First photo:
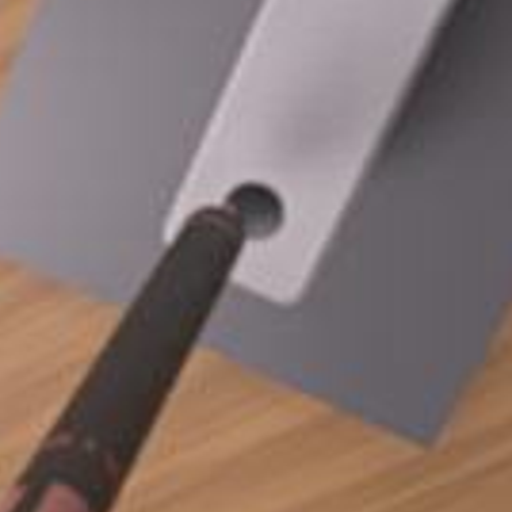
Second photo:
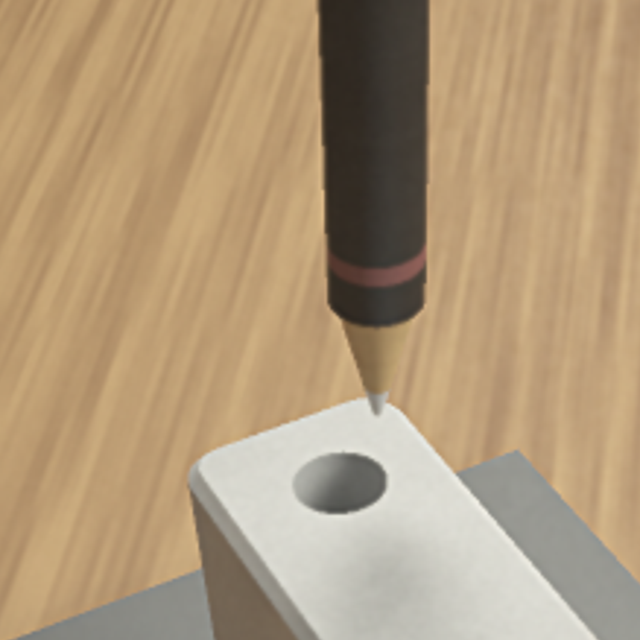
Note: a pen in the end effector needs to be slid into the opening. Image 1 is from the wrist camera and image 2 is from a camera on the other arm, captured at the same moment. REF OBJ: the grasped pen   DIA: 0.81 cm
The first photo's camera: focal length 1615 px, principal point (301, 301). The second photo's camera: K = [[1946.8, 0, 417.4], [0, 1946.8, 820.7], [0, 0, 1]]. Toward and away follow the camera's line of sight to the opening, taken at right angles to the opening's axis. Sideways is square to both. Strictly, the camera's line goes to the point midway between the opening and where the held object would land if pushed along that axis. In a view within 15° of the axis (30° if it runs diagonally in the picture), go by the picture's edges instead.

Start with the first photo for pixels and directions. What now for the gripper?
Swing the pen's back end 3 degrees farther from the camera, pivoting on its leading end. Shift the pen 3.0 mm right and 2.5 mm farther from the camera. Then push it straight in.
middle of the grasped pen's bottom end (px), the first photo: (230, 208)
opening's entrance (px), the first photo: (253, 211)
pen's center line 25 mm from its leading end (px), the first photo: (193, 271)
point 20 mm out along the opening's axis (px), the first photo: (229, 268)
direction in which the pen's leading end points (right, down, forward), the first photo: [0.12, -0.34, 0.93]
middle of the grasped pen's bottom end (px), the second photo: (377, 412)
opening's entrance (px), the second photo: (340, 482)
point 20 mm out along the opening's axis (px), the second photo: (323, 293)
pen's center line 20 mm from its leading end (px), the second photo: (375, 213)
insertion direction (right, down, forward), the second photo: [0.04, 0.65, 0.76]
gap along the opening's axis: 8.2 mm
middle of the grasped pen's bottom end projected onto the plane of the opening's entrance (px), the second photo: (382, 486)
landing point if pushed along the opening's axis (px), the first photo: (240, 186)
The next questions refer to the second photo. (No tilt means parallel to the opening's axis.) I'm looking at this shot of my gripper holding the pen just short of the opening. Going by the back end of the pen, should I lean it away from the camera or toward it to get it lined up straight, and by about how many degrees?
Away from the camera, 2°
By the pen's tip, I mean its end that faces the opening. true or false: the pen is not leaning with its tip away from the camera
false
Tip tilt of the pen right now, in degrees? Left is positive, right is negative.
+3°
